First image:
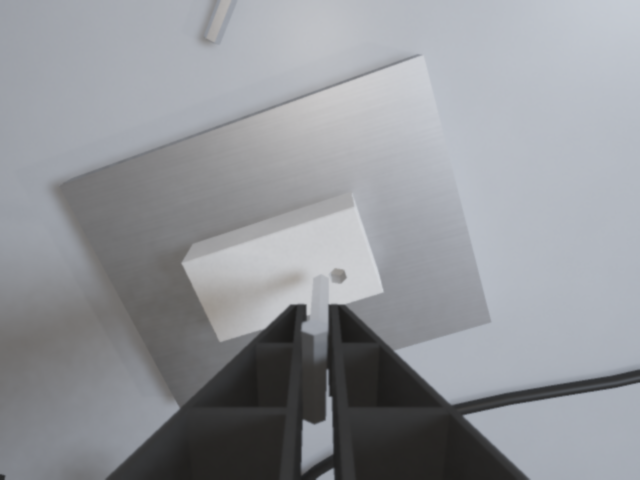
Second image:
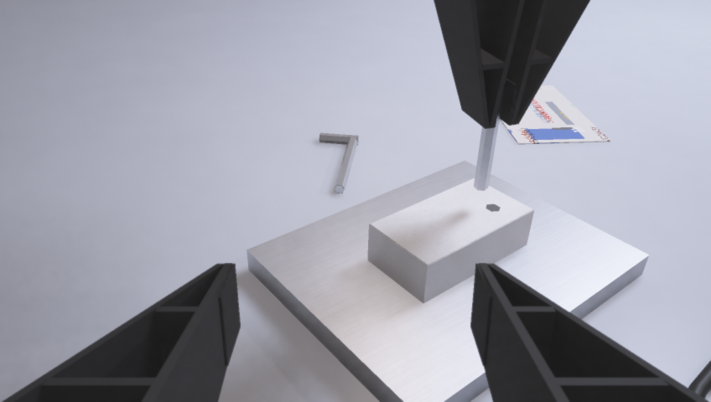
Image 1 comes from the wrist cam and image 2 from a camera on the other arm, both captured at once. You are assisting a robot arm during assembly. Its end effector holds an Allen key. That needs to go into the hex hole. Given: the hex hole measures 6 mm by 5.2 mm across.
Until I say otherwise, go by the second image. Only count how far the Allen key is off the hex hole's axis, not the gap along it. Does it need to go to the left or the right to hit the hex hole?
right

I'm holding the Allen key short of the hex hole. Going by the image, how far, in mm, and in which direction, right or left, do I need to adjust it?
6 mm, right

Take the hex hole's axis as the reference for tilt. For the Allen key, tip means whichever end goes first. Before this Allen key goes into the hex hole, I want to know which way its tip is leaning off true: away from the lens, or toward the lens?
Away from the lens

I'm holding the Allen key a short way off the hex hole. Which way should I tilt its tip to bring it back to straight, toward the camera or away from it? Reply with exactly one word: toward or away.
toward

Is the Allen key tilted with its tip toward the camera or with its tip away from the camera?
It's tilted 3° with its tip away from the camera.

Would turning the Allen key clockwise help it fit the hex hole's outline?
No.

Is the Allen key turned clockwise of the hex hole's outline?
Yes.

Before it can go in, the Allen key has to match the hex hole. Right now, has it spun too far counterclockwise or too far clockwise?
clockwise
